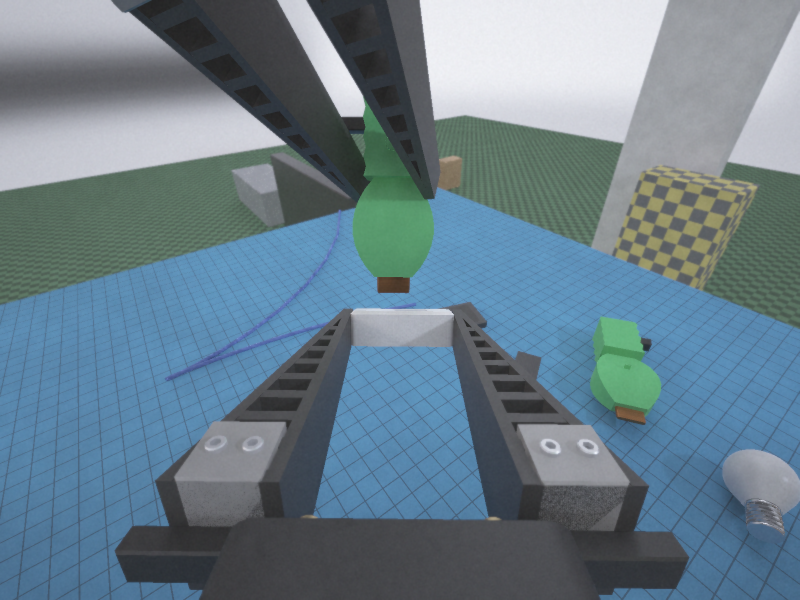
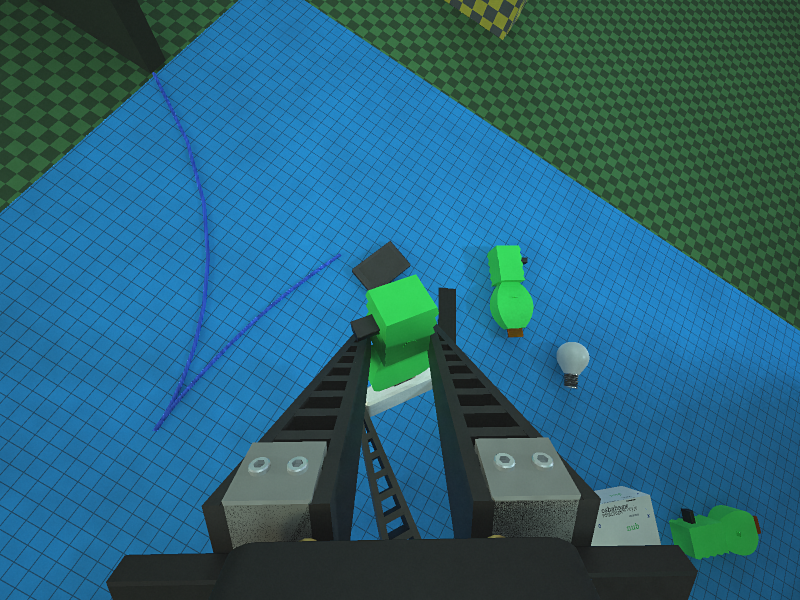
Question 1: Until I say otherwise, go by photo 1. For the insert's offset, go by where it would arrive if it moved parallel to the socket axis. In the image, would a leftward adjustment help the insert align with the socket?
No

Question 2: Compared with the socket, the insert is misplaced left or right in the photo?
Left

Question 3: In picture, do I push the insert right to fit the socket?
Yes

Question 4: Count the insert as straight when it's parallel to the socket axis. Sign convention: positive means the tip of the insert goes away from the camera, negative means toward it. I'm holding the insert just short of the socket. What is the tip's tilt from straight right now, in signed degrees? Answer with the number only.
7

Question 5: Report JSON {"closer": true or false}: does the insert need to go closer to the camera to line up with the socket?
{"closer": false}

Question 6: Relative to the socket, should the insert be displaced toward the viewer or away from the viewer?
Away from the viewer
